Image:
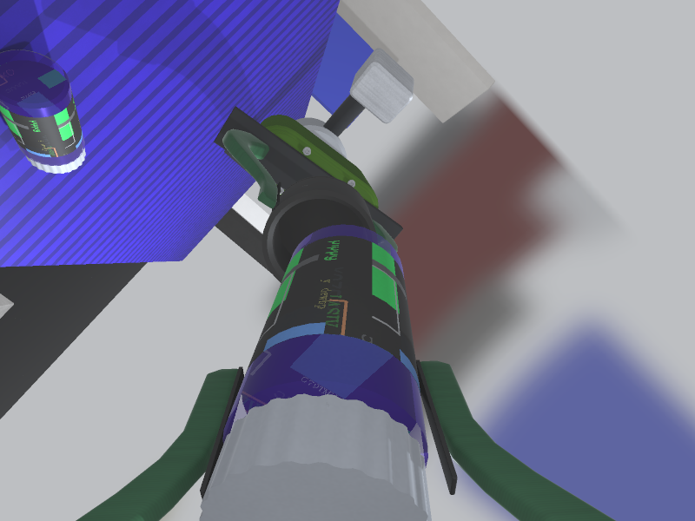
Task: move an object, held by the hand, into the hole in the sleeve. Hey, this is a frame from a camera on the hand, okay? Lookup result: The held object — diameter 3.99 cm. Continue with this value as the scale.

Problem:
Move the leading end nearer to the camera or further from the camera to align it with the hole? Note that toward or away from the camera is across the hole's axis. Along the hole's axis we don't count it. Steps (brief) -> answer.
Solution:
Leading end at [345, 274], hole at [320, 246]
Gap along the axis ≈ 31.9 mm
Pushed straight in, it lands at [343, 242]
Its miss has a component of 4.5 px nearer to the camera
Scale that way ≈ 2.17 px/mm
Offset = 4.5 / 2.17 = 2.1 mm
Answer: Further

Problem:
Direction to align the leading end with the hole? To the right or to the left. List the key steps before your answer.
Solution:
Leading end at [345, 274], hole at [320, 246]
Gap along the axis ≈ 31.9 mm
Pushed straight in, it lands at [343, 242]
Its miss has a component of 22.8 px to the right
Scale that way ≈ 2.33 px/mm
Offset = 22.8 / 2.33 = 9.8 mm
Answer: Left

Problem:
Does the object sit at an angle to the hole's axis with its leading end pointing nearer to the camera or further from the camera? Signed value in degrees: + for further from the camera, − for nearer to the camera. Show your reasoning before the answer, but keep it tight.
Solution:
If it were straight, the object would be seen about 26° from end-on
It's seen about 31° from end-on
Its rear end leans 31 - 26 = 5° further from the camera, so its leading end points nearer to the camera
Answer: -5

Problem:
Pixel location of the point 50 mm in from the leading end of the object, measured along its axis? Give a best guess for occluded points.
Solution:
[333, 381]

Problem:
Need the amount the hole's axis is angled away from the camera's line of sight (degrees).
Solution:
22°

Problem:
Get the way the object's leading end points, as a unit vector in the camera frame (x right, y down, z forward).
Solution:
[0.06, -0.48, 0.88]

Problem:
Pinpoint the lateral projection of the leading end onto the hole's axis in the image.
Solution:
[318, 280]

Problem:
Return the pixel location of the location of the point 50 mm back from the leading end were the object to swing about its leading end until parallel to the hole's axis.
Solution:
[354, 367]
